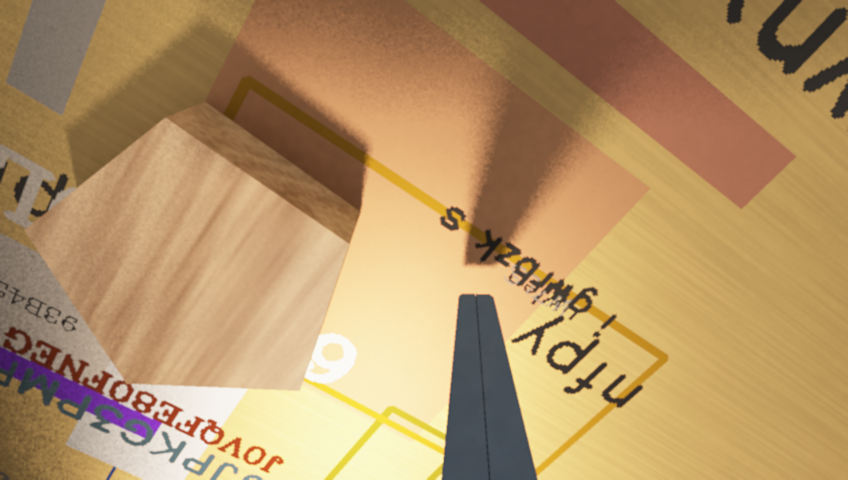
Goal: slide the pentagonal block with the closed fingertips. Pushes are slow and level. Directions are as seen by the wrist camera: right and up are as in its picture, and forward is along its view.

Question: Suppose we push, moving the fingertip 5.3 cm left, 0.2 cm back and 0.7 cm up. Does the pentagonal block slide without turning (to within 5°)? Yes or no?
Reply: Yes

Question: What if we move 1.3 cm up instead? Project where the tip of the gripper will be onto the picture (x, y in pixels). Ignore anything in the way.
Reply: (474, 244)
